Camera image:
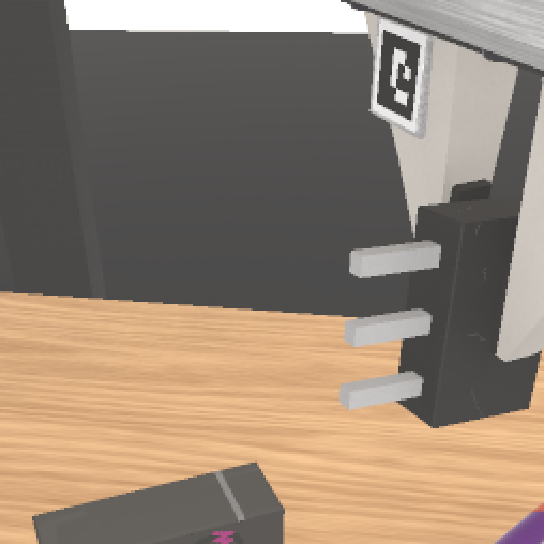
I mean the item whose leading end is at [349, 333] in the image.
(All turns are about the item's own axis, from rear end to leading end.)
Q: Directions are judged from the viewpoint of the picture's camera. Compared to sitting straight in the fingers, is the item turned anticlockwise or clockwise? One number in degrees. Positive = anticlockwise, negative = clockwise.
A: 8.4
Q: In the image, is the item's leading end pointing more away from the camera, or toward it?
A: Toward
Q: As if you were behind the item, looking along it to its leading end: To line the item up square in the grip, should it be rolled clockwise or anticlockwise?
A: Anticlockwise
